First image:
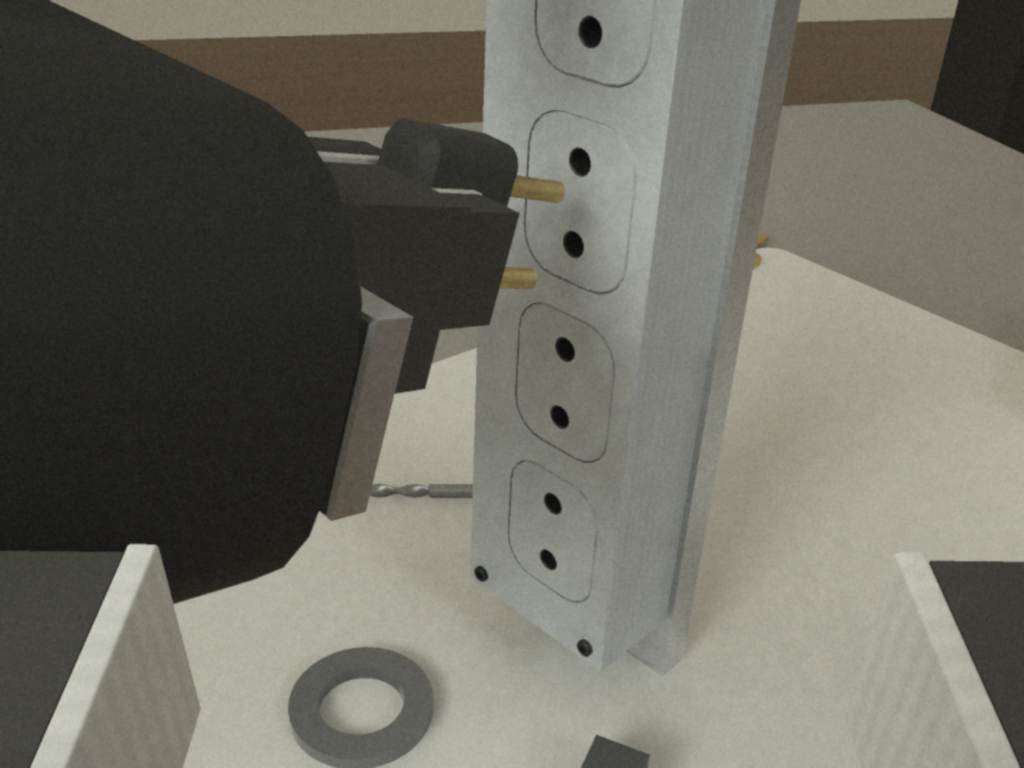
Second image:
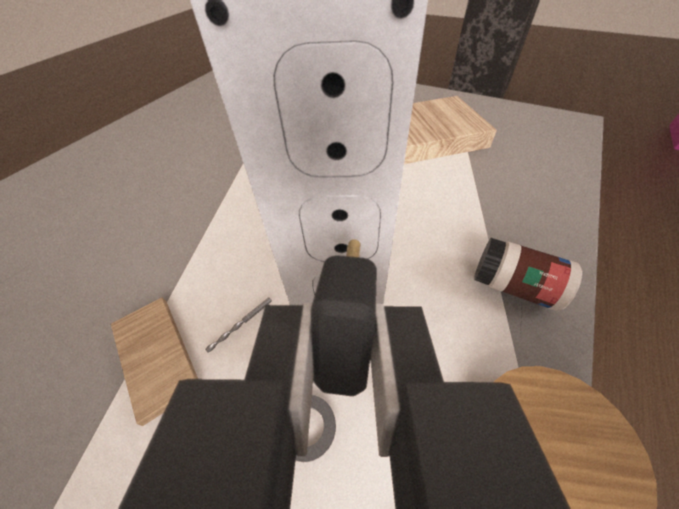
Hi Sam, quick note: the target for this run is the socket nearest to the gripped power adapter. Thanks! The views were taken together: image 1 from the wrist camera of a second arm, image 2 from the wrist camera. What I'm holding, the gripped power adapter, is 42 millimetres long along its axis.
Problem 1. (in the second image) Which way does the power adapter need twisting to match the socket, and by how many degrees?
Counterclockwise, 2°
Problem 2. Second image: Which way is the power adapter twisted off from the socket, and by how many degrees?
Clockwise, 2°
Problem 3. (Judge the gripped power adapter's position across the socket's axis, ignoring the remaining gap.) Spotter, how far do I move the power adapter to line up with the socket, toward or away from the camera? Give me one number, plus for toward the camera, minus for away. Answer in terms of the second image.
+1.7 mm
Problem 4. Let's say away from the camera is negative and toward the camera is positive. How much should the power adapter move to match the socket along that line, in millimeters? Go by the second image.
+1.7 mm
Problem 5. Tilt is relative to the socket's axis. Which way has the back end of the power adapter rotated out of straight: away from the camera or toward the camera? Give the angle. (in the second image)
Toward the camera, 17°
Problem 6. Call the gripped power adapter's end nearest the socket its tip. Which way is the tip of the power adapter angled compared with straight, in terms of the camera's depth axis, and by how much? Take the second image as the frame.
Away from the camera, 17°
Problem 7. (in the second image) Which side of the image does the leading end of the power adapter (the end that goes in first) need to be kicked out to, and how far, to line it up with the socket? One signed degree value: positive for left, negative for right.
6°
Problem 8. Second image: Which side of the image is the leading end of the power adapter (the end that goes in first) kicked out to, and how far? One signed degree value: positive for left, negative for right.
-6°
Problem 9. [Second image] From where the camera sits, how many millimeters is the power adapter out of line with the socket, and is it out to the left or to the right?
4.8 mm, to the right
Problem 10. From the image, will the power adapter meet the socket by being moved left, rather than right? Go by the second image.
Yes
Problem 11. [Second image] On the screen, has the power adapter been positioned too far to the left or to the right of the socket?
It has been positioned too far to the right.
